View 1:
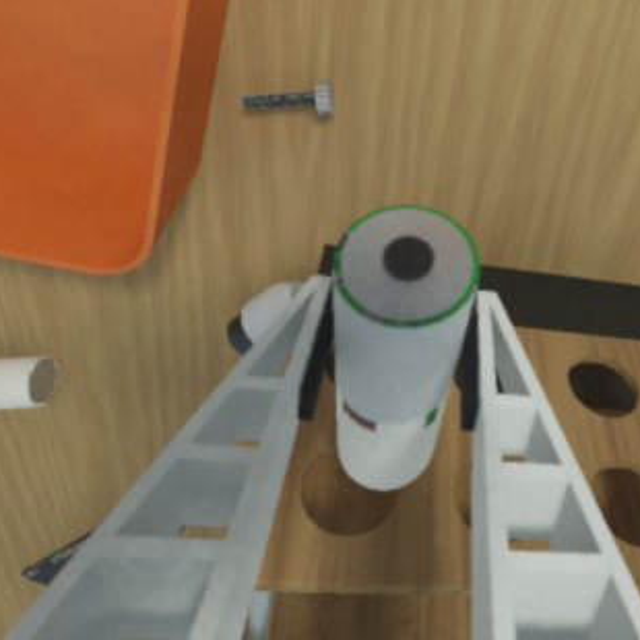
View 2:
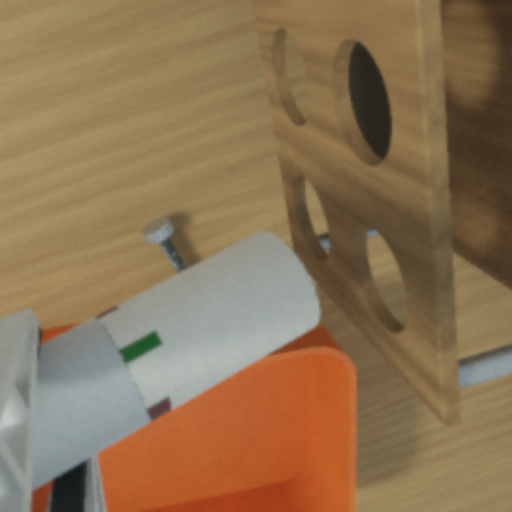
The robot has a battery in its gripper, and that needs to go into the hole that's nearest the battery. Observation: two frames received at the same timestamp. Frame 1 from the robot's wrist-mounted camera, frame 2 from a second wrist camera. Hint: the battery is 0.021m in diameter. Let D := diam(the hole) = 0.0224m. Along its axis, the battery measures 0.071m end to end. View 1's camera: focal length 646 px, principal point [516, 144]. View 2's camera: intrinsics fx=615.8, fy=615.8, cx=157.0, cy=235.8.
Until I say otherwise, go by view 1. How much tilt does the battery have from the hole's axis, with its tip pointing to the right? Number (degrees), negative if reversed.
3
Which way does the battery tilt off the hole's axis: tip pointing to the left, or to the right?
right
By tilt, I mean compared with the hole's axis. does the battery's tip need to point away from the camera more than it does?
no
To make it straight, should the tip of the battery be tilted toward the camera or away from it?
The tip should be tilted 15° toward the camera.
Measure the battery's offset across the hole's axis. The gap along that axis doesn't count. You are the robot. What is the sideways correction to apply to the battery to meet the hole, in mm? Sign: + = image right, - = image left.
-5.4 mm
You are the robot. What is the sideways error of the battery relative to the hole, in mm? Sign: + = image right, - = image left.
+5.4 mm
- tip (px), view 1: [387, 438]
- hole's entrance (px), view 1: [351, 486]
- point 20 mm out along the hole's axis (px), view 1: [363, 432]
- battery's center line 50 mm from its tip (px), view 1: [400, 328]
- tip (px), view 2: [286, 278]
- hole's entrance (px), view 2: [377, 278]
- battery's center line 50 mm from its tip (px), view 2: [50, 408]
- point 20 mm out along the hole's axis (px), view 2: [281, 306]
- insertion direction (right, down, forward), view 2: [0.96, -0.27, 0.05]
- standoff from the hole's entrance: 18.0 mm
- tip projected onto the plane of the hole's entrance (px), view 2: [374, 253]
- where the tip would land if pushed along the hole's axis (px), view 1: [375, 485]
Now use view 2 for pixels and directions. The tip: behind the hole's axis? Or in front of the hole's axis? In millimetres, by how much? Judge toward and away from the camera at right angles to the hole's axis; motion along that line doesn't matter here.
in front, 2.5 mm
